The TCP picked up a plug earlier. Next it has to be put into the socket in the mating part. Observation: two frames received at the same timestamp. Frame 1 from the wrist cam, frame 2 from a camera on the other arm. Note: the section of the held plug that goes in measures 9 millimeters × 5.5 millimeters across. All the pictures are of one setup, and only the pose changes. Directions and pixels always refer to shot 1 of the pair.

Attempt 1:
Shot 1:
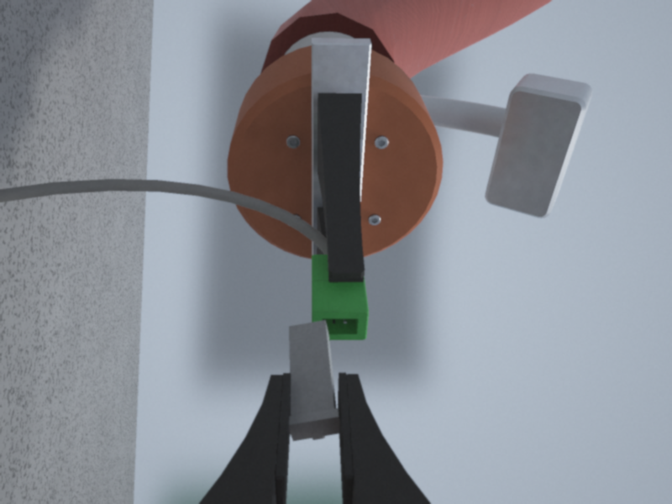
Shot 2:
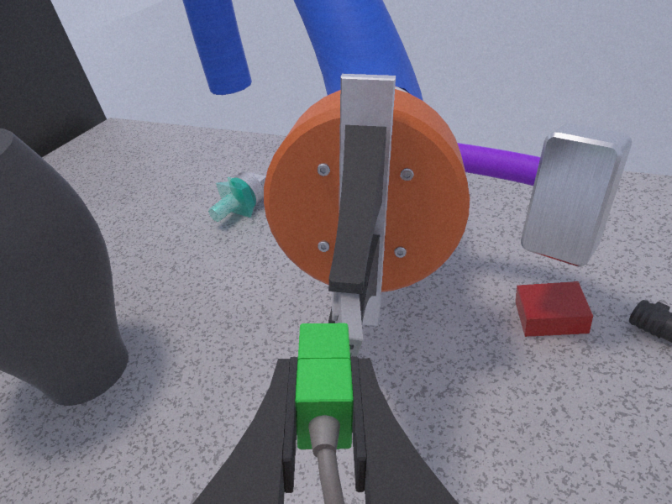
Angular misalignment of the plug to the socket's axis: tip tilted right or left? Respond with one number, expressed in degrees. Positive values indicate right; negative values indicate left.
-3
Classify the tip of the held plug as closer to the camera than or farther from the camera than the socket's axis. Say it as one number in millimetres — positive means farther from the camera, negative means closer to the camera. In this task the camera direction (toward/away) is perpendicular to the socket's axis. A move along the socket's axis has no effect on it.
-7
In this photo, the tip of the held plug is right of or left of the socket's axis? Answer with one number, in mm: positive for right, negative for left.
-8
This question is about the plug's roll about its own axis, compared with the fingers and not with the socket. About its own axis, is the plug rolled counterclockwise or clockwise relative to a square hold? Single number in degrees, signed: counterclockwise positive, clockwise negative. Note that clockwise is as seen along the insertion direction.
10
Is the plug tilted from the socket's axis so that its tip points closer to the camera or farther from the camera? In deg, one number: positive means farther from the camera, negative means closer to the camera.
0
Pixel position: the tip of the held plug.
(309, 329)

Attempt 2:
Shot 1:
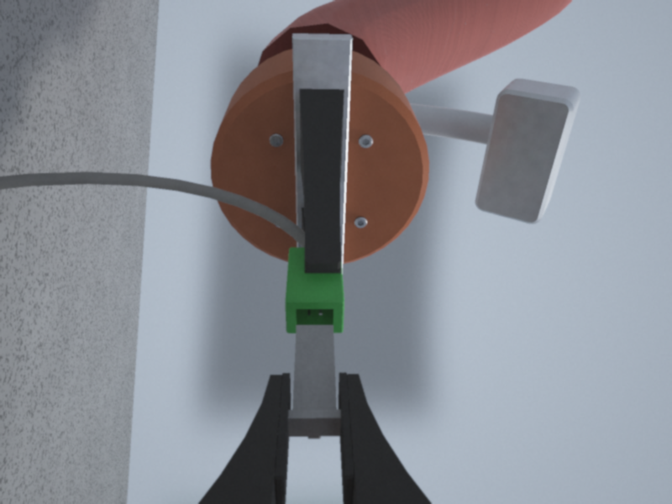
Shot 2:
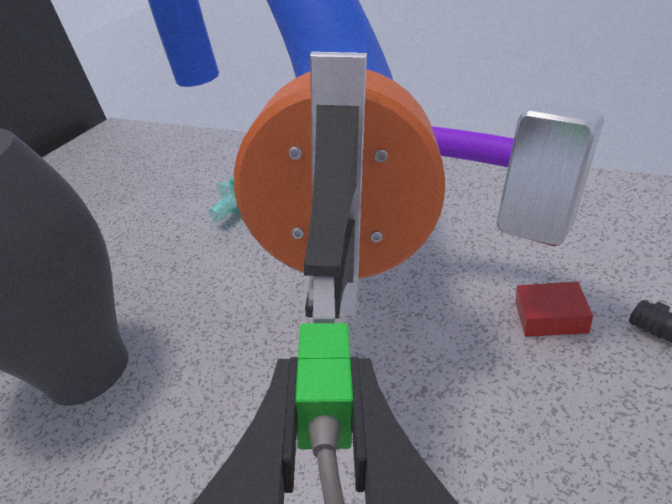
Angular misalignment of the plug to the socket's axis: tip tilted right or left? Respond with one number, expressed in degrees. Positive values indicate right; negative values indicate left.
0
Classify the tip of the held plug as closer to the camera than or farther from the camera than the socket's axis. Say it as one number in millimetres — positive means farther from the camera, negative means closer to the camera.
0
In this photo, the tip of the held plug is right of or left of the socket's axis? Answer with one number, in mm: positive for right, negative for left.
0
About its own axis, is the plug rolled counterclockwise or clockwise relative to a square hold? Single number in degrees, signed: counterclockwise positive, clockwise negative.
0
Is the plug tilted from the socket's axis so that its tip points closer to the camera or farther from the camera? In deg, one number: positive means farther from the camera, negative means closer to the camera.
0
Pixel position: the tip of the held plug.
(314, 332)
